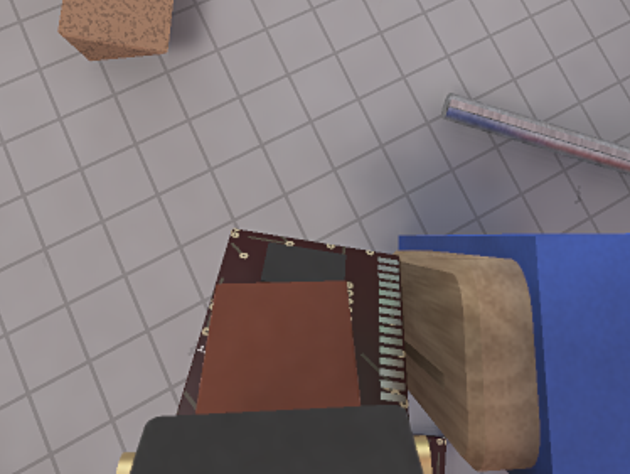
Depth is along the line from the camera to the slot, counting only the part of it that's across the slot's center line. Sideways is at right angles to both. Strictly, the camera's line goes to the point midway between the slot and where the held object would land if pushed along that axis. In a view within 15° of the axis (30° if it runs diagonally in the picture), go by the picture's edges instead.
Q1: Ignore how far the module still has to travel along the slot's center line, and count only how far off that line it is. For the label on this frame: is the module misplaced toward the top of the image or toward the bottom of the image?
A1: Bottom

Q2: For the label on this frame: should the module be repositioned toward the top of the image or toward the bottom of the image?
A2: Top

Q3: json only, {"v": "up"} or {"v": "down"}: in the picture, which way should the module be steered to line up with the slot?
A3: {"v": "up"}

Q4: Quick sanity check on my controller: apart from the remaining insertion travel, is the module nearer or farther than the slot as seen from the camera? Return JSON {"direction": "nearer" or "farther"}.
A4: {"direction": "nearer"}

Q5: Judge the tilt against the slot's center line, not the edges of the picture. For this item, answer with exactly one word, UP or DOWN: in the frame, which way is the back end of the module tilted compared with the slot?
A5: UP

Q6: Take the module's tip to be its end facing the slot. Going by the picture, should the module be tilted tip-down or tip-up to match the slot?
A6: tip-up

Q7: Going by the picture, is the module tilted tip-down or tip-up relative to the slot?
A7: tip-down
